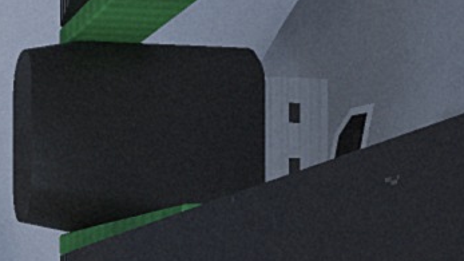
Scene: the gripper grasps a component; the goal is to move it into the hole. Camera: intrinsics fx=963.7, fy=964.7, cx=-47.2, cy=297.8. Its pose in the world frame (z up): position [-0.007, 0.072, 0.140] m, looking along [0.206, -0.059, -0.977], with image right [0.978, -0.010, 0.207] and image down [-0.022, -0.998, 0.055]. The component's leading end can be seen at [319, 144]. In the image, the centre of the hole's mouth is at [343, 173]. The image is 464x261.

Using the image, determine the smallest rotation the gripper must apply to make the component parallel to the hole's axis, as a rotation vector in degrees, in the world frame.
[1, 3, -10]

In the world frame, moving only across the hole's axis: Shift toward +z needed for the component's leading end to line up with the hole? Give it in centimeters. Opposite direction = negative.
-0.6

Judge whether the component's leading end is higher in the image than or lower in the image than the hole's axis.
Higher

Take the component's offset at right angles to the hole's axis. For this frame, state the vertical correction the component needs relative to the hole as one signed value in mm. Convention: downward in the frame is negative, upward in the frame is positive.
-3 mm

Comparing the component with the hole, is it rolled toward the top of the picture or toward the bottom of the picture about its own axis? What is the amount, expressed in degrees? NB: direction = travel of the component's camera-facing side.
Up, 3 deg

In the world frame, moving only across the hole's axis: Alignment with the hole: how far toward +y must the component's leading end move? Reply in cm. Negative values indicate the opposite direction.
-0.1

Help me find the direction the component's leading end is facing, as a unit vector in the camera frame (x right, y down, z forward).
[0.99, 0.00, 0.15]

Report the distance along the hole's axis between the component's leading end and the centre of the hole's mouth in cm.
0.8 cm

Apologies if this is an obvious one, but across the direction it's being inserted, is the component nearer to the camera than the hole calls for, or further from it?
nearer

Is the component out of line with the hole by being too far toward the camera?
Yes

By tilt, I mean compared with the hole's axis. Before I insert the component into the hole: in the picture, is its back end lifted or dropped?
Dropped

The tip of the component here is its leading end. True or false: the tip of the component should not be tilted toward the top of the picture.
True

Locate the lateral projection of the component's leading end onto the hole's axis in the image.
[288, 161]

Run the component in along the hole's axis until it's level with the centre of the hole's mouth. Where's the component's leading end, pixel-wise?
[376, 157]
